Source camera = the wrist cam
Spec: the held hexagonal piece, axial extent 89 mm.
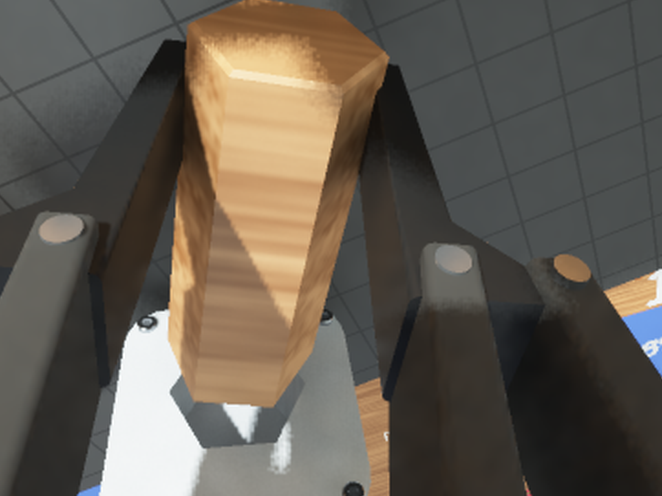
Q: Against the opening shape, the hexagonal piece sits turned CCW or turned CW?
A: CW

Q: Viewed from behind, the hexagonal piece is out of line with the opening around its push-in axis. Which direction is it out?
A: Clockwise

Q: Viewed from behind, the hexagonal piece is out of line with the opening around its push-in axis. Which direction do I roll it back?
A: Counterclockwise

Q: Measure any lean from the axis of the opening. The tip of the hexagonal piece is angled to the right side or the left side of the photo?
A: It is angled to the left side.

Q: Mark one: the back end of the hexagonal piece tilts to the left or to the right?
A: right

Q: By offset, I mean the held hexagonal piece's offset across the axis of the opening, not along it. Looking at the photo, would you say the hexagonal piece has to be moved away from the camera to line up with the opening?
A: Yes
